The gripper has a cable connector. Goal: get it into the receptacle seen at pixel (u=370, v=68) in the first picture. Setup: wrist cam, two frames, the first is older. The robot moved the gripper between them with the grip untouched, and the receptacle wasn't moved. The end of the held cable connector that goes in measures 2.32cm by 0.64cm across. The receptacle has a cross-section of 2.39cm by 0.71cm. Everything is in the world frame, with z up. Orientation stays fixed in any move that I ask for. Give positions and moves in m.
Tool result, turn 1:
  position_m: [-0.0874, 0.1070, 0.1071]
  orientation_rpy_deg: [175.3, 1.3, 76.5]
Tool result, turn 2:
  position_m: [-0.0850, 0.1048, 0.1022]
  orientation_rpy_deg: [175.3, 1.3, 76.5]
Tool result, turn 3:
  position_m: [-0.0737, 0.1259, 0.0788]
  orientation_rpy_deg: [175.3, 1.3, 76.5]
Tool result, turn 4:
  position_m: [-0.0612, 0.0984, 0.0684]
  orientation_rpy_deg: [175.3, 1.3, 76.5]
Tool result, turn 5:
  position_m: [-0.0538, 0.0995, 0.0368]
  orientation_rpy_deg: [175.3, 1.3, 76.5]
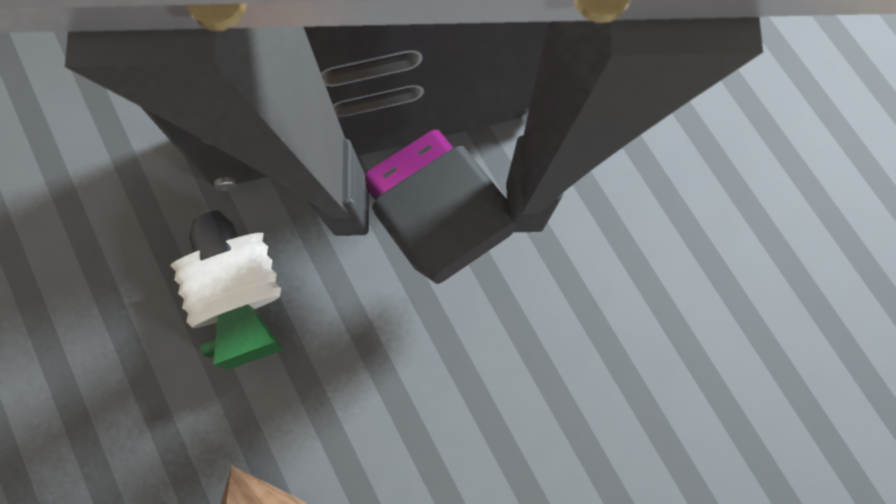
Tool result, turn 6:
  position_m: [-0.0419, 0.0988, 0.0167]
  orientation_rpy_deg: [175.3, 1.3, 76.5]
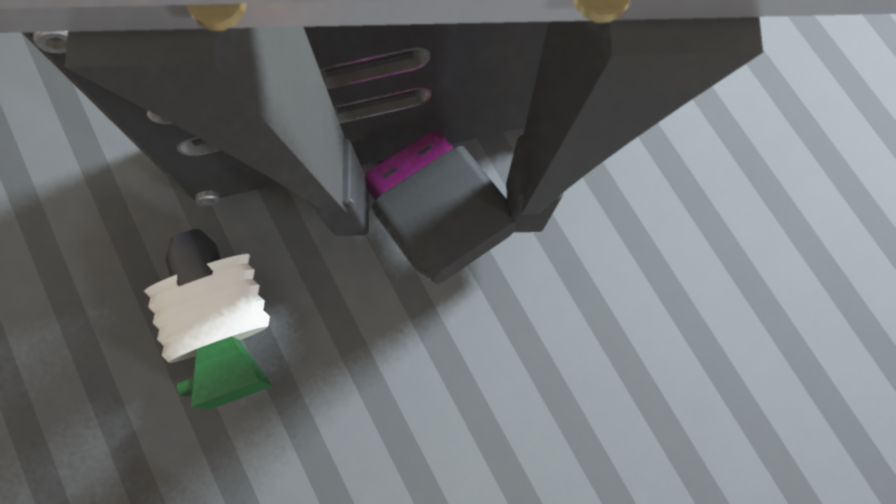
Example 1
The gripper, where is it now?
[-0.0419, 0.0988, 0.0167]
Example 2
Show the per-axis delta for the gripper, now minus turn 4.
[0.0193, 0.0004, -0.0517]
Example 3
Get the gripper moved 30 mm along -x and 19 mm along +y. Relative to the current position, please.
[-0.0300, 0.0190, 0.0000]
